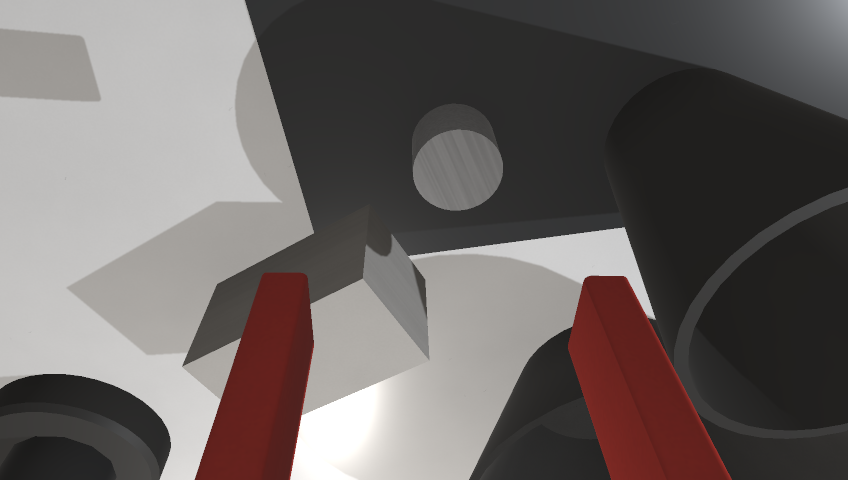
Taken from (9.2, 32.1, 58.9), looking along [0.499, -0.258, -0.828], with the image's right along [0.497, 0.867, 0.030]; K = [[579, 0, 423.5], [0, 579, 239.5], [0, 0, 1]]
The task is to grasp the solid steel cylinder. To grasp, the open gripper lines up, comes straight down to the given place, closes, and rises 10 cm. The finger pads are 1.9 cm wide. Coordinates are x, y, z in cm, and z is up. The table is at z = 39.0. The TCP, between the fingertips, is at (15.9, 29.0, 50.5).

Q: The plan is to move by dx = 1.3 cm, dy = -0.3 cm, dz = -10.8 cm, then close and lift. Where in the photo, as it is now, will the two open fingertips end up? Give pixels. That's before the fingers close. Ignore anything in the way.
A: (365, 138) and (507, 141)

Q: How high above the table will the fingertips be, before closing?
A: 0.7 cm

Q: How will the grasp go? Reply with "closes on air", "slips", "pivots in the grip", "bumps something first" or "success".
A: success

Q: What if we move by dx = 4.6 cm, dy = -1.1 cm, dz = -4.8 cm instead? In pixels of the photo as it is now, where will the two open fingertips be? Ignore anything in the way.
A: (393, 320) and (559, 321)

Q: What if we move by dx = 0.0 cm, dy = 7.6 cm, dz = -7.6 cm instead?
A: (582, 9) and (768, 15)

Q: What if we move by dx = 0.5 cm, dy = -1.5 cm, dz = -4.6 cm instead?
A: (298, 233) and (487, 236)

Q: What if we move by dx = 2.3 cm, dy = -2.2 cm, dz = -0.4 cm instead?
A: (295, 402) and (519, 402)

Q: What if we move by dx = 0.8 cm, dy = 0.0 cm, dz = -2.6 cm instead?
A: (347, 261) and (561, 264)

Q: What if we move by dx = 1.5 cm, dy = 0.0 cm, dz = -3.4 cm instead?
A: (364, 261) and (563, 263)
